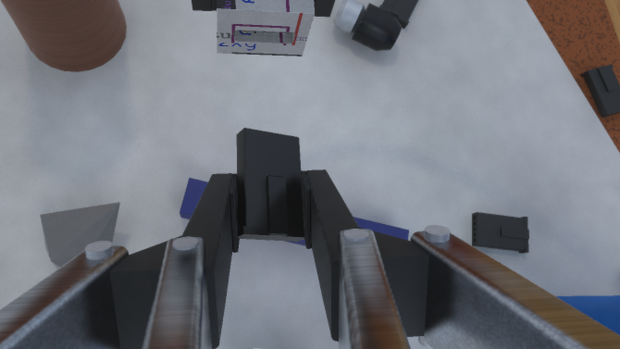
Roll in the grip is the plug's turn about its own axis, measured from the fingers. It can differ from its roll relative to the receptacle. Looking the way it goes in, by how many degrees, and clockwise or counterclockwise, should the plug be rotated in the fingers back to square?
It should be rotated 28° counterclockwise back to square.

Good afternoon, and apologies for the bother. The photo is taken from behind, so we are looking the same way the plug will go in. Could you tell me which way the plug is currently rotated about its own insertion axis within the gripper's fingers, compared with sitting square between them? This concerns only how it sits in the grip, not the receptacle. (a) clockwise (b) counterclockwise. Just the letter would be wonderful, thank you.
a

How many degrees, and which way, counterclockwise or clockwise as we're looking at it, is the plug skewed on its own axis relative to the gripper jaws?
28 degrees clockwise

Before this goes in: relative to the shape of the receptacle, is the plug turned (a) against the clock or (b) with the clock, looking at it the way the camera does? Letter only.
b
